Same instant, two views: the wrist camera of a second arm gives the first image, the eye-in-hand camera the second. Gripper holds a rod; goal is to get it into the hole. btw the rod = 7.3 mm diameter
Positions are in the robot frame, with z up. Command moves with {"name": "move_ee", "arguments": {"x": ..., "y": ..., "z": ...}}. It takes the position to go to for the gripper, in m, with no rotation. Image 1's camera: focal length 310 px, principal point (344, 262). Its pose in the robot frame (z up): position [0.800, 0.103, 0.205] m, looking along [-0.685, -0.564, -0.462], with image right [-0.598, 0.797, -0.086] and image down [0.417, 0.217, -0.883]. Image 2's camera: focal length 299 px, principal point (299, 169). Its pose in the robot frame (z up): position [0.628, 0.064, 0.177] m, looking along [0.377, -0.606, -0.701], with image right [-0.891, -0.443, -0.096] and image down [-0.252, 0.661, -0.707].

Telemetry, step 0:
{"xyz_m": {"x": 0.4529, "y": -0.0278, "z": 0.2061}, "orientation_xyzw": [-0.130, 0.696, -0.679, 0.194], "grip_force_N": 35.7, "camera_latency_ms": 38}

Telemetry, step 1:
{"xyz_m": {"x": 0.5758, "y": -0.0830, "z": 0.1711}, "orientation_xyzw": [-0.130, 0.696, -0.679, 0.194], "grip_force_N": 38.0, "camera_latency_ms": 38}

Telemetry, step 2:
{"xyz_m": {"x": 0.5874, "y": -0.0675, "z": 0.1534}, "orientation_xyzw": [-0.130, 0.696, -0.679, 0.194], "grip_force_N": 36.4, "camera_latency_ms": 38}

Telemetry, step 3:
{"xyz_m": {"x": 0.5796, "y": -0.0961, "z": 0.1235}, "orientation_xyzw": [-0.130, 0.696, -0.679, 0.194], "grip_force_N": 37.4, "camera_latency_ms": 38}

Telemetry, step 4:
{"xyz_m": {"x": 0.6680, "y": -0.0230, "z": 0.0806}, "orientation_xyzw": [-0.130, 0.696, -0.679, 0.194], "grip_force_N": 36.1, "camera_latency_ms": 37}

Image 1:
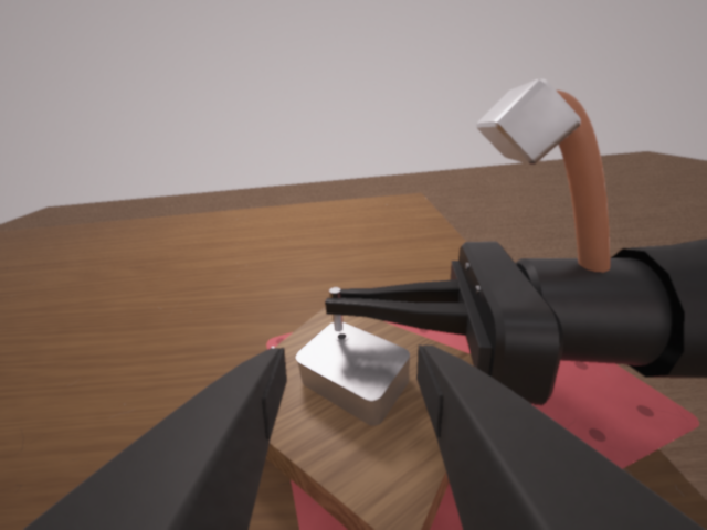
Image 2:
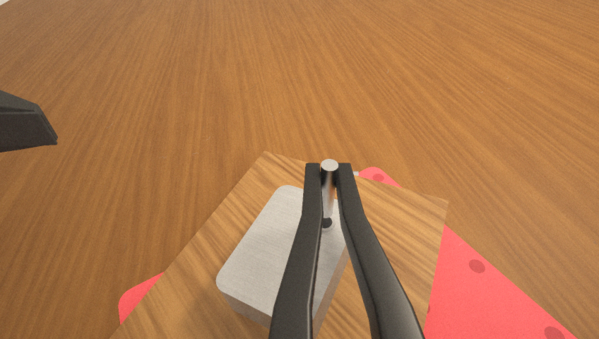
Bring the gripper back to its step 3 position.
{"name": "move_ee", "arguments": {"x": 0.5796, "y": -0.0961, "z": 0.1235}}
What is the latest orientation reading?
[-0.130, 0.696, -0.679, 0.194]
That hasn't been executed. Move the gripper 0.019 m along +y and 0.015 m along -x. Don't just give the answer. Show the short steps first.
Now at {"x": 0.6680, "y": -0.0230, "z": 0.0806}
Move by {"x": -0.0150, "y": 0.0190, "z": 0.0000}
x: 0.6680 - 0.0150 = 0.6530
y: -0.0230 + 0.0190 = -0.0040
z: 0.0806 + 0.0000 = 0.0806
Final answer: {"name": "move_ee", "arguments": {"x": 0.6530, "y": -0.0040, "z": 0.0806}}
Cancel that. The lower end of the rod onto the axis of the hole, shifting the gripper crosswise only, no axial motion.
{"name": "move_ee", "arguments": {"x": 0.6677, "y": -0.0210, "z": 0.0806}}
